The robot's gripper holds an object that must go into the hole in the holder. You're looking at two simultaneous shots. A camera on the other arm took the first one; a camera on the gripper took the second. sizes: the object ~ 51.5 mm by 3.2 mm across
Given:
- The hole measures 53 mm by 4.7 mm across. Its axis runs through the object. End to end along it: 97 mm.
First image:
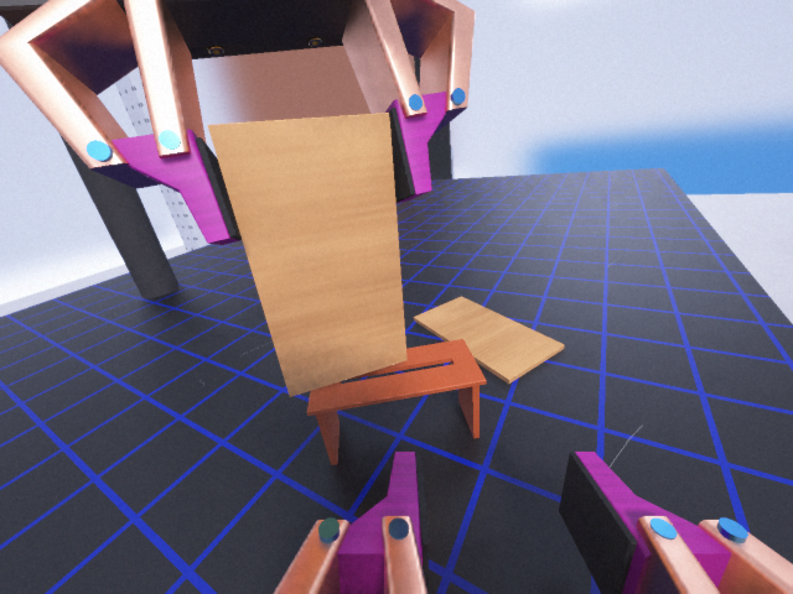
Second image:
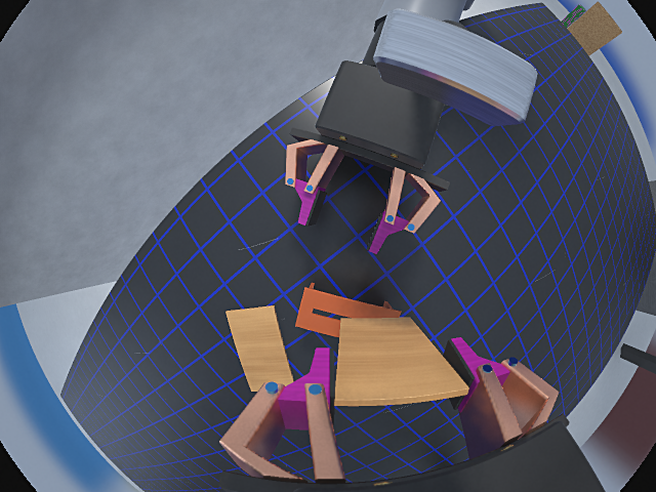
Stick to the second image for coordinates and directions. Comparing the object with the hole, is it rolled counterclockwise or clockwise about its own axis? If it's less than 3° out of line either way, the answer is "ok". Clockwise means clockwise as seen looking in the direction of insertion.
counterclockwise

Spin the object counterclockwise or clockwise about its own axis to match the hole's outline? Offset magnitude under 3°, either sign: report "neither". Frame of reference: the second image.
clockwise

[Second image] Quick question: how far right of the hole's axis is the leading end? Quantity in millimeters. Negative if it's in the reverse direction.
21.3

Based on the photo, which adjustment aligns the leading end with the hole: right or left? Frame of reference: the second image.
left

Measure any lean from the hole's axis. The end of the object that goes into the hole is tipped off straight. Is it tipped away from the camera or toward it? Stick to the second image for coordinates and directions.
away

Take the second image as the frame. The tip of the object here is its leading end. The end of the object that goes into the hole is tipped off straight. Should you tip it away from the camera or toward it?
toward
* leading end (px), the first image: [350, 375]
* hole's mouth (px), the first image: [397, 370]
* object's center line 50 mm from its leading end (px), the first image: [331, 268]
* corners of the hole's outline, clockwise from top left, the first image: [340, 377], [451, 357], [454, 364], [340, 383]
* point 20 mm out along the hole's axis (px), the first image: [391, 334]
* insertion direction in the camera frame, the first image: [0.12, 0.89, 0.45]
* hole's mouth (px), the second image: [346, 319]
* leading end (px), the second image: [375, 320]
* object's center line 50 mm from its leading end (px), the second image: [386, 348]
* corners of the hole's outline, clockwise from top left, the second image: [313, 308], [379, 324], [378, 329], [311, 313]
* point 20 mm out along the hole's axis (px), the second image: [347, 329]
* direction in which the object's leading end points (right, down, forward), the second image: [0.07, 0.00, 1.00]
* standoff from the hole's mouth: 7.8 mm
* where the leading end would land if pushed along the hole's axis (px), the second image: [374, 316]
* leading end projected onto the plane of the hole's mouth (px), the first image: [354, 389]
